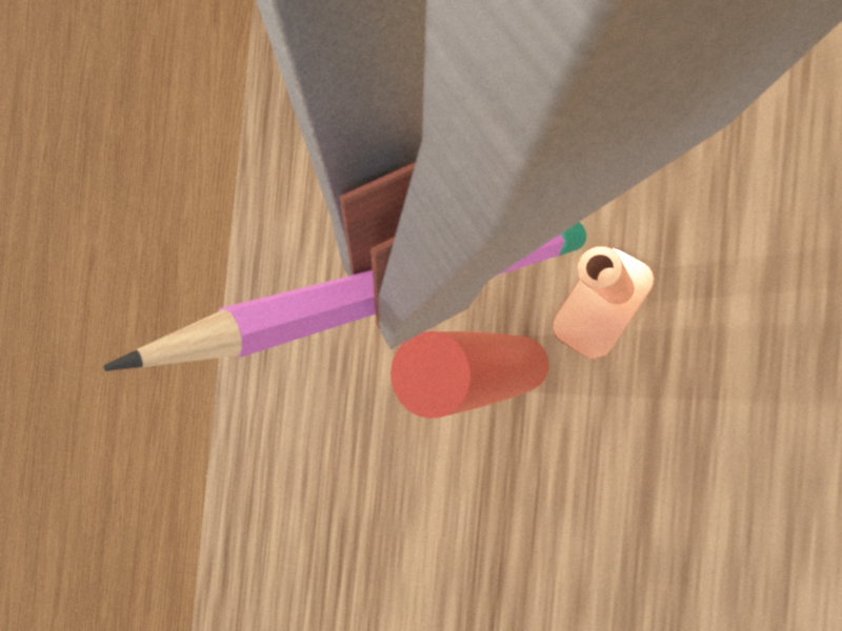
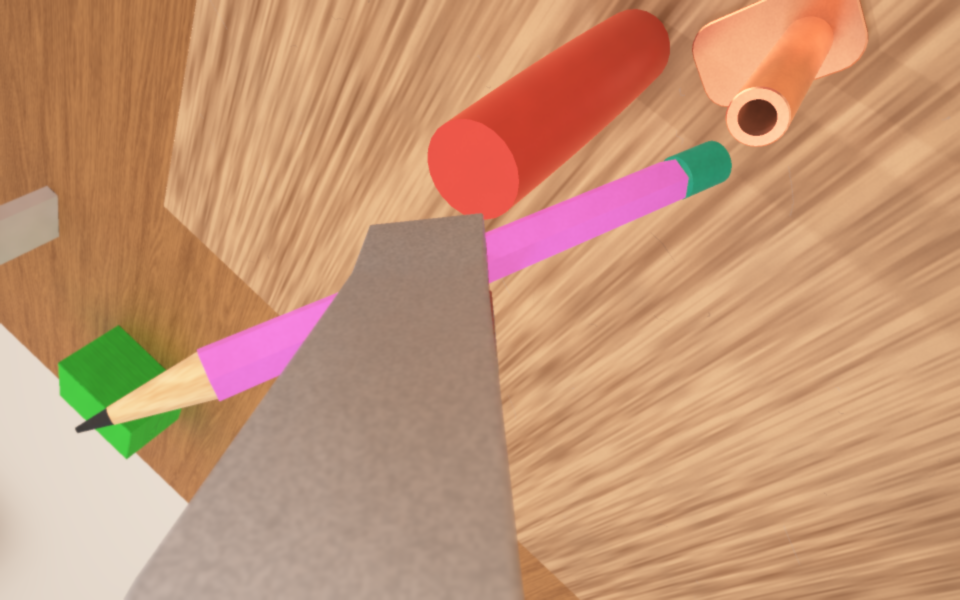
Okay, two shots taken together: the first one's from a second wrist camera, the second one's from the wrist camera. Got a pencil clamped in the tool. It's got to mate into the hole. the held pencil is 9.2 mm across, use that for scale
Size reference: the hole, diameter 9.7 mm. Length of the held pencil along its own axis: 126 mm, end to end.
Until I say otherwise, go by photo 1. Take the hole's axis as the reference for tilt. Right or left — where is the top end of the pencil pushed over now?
It is pushed over to the left.
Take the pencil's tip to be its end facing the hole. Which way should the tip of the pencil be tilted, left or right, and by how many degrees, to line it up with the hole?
Left, 23 degrees
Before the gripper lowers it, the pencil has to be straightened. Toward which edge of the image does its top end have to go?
Right
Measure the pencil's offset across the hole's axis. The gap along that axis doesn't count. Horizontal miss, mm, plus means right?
-2.7 mm
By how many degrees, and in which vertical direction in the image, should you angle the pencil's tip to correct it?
17° down
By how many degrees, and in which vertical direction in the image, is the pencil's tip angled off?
17° up
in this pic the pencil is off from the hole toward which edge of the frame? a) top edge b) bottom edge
a
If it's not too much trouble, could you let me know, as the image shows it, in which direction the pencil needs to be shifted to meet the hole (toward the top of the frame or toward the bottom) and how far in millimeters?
Toward the bottom of the frame, 4.2 mm
